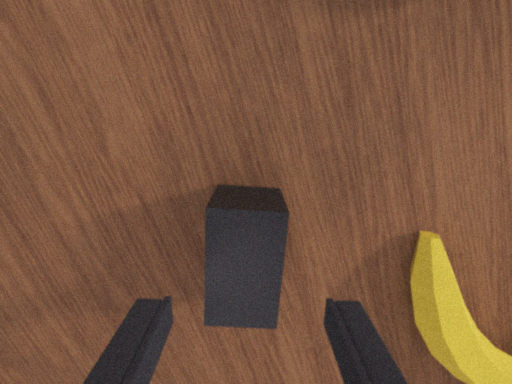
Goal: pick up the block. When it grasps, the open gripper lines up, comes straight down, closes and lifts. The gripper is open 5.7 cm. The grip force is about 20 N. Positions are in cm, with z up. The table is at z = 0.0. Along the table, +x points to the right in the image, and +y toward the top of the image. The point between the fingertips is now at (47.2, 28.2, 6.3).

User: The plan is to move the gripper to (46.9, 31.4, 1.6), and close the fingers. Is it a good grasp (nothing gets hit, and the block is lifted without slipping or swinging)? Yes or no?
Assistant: Yes

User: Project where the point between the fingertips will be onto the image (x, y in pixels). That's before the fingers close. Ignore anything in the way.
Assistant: (242, 191)
